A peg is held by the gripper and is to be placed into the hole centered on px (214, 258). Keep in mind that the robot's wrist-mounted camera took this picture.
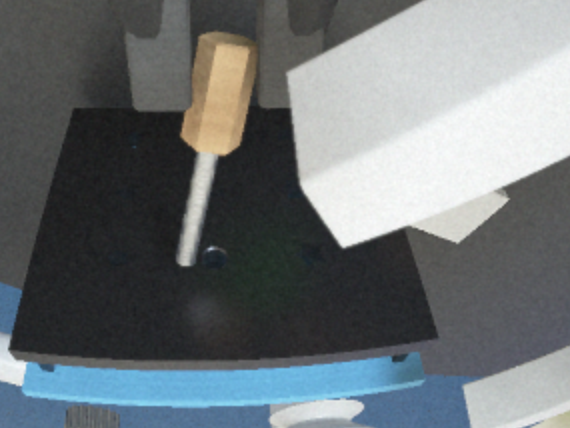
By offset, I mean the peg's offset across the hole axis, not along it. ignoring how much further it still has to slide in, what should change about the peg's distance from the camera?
make it farther
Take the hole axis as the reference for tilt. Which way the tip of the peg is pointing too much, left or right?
It points too much to the left.
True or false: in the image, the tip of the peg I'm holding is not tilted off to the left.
False
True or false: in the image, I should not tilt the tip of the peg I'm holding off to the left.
True
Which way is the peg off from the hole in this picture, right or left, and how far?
Left, 6.6 mm
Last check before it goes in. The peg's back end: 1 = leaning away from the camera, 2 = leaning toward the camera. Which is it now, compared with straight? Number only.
1
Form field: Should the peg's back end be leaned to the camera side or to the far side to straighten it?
The back end should be leaned 17.8° to the camera side.
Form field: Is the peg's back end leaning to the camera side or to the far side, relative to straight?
The back end leans 17.8° to the far side.
